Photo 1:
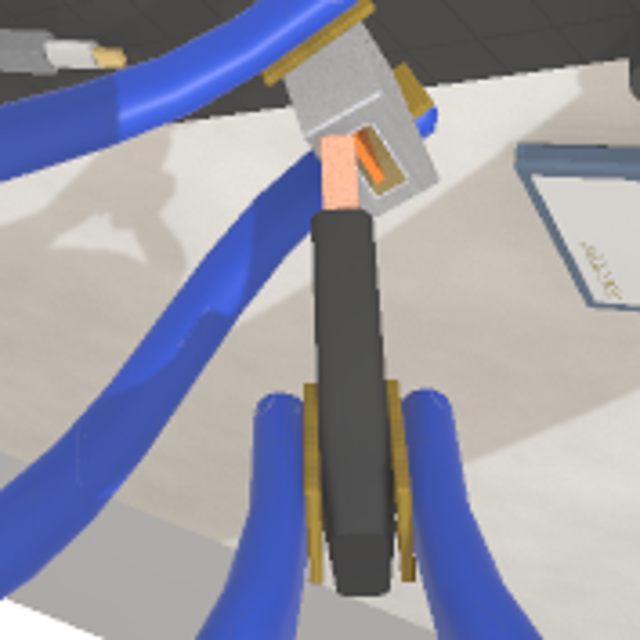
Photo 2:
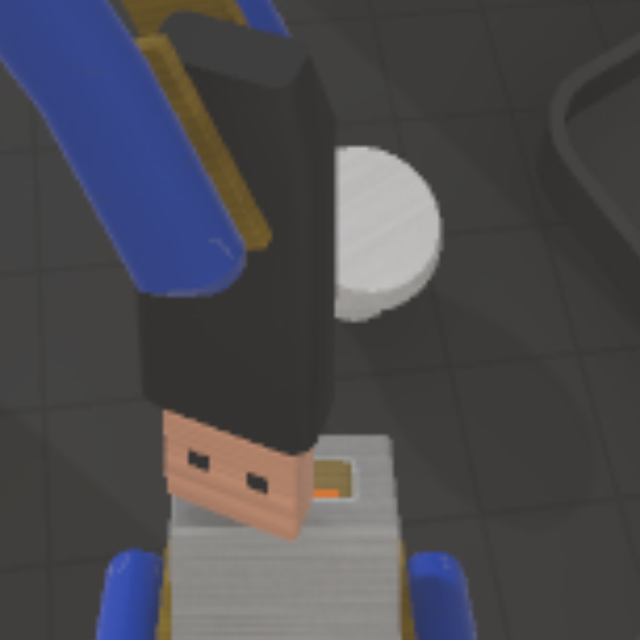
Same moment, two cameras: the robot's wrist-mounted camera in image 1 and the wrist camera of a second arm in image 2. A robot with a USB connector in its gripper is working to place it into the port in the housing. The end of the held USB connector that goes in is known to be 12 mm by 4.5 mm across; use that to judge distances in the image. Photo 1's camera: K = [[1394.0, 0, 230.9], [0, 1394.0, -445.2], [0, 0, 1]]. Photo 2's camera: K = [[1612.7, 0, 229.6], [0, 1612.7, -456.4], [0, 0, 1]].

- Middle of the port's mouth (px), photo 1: x=373, y=160
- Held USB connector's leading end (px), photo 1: x=339, y=166
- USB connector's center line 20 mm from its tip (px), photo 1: x=347, y=308
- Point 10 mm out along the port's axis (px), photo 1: x=396, y=219
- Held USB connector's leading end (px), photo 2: x=239, y=496
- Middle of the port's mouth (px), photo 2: x=283, y=479
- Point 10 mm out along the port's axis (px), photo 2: x=282, y=376
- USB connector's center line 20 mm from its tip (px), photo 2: x=235, y=324
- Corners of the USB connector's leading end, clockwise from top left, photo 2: x=187, y=451, x=314, y=499, x=294, y=545, x=165, y=494
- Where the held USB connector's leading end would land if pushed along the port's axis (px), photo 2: x=239, y=512
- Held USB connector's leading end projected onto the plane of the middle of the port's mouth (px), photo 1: x=336, y=157
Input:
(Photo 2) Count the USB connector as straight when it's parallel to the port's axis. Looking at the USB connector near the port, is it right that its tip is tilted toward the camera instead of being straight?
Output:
No
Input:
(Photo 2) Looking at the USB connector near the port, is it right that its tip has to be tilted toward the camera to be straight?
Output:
Yes
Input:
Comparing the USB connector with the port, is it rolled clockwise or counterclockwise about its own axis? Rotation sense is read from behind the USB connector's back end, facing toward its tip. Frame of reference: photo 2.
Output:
Clockwise
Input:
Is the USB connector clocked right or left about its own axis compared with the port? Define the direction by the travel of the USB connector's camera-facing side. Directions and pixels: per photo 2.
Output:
Left
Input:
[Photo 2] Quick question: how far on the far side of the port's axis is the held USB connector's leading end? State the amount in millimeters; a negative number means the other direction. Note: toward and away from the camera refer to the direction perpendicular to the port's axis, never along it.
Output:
-3.9
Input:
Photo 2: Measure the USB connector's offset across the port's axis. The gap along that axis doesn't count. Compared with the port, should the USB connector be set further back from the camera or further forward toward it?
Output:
Further back
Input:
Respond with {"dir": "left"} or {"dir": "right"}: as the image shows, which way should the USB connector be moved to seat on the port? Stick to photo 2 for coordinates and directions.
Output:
{"dir": "right"}
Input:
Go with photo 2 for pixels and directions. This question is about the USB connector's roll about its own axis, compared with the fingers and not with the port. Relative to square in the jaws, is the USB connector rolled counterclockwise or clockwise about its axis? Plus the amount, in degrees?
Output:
0°
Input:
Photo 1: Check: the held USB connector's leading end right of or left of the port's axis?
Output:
Left
